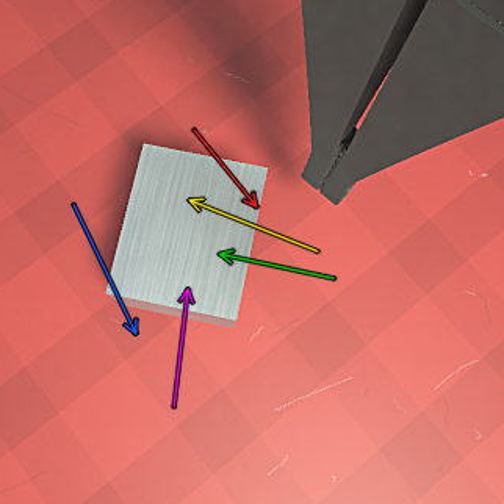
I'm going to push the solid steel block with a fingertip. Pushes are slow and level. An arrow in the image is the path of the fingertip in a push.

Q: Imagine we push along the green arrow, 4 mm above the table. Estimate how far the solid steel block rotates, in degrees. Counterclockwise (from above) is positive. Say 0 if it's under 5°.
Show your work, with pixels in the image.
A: The push goes from (334, 278) to (219, 254).
In the image, it goes mostly left.
The center of mass is at (190, 240). Projected to the push's height, it's at (192, 248).
The push's line passes through the center of mass.
Pushing left, through the center of mass, slides it with almost no turn.
Answer: 0
